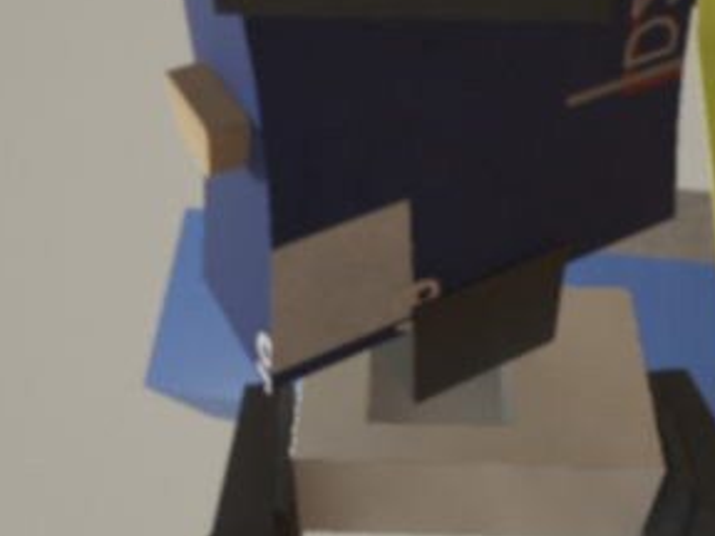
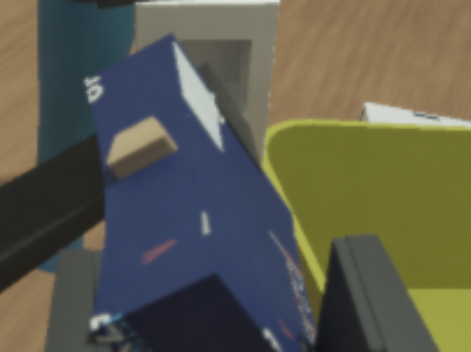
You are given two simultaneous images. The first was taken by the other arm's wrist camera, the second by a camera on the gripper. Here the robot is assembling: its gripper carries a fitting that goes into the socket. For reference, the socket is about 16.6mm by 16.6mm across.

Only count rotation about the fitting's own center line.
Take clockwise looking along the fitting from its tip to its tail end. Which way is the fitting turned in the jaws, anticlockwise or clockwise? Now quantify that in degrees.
31° clockwise
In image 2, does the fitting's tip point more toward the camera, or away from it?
Away
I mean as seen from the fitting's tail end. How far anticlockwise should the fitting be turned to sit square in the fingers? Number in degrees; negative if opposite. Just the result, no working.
-31
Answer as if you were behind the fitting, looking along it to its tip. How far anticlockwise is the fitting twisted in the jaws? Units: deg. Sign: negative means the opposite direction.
31
